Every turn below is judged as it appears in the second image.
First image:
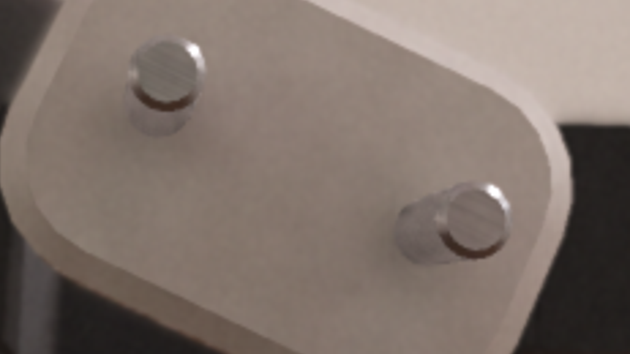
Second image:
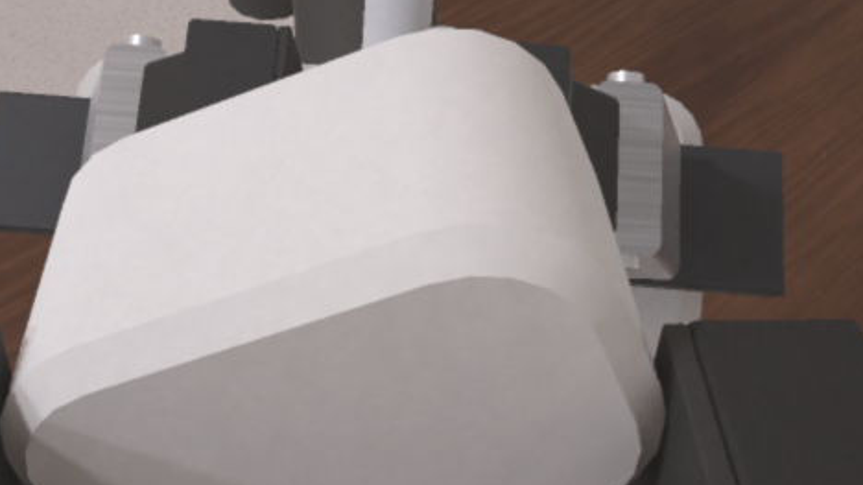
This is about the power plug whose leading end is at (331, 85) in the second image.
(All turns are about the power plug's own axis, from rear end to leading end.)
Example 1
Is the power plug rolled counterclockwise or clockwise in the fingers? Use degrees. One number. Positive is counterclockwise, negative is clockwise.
24
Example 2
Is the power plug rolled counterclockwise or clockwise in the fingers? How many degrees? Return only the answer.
counterclockwise, 24°
